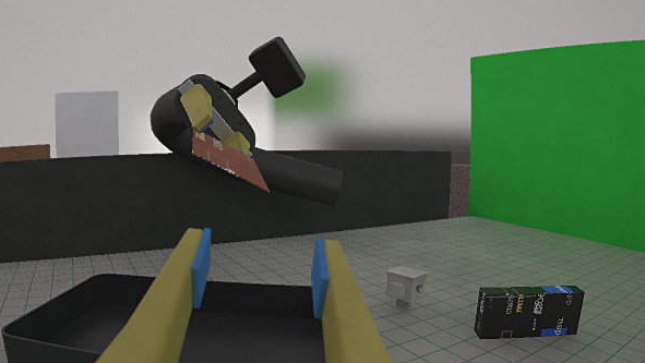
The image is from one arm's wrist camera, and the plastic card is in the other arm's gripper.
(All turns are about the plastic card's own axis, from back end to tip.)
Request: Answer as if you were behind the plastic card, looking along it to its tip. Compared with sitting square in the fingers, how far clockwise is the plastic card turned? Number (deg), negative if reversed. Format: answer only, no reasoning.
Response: 22
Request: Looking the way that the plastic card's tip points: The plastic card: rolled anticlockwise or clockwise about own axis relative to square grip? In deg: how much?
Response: clockwise, 22°
